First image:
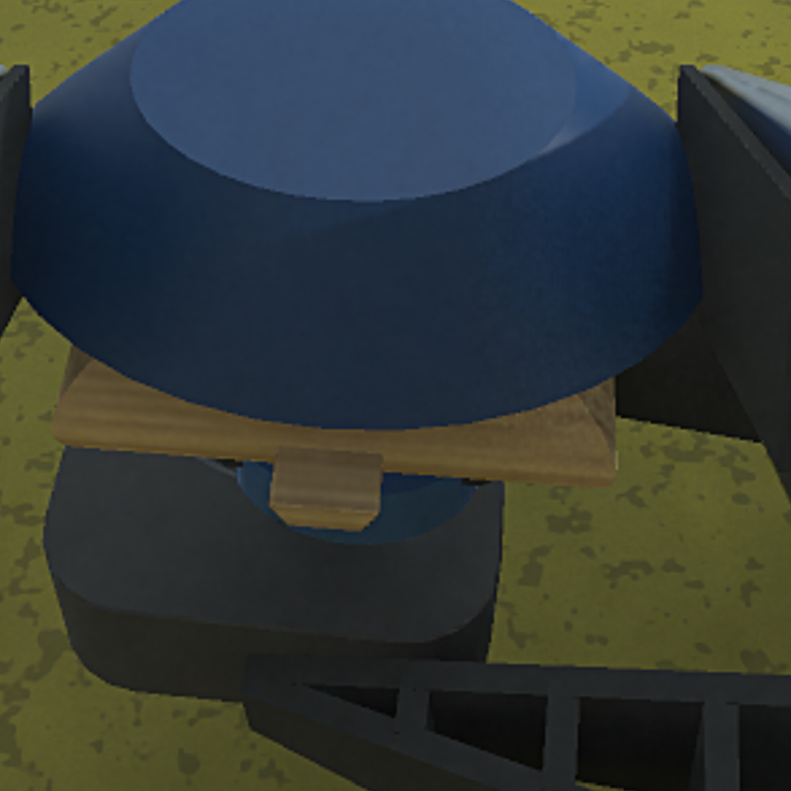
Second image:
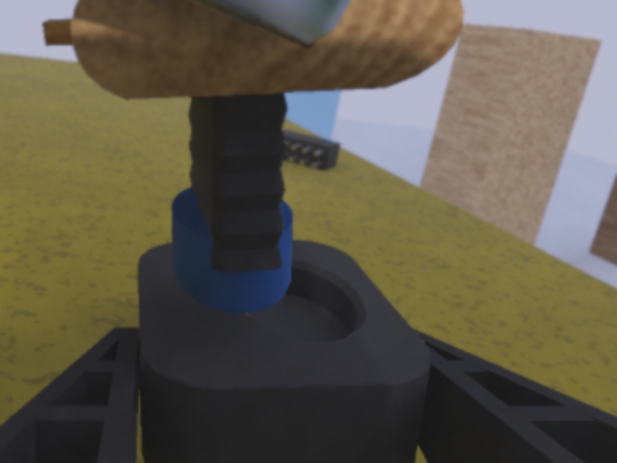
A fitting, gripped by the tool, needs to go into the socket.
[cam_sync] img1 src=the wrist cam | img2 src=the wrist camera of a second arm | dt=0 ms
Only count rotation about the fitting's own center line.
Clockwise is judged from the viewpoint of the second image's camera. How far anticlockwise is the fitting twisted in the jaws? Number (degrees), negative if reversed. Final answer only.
-5

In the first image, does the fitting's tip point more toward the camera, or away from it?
away

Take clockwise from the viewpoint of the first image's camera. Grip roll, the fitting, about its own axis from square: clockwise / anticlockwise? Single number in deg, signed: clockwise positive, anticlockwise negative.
+5
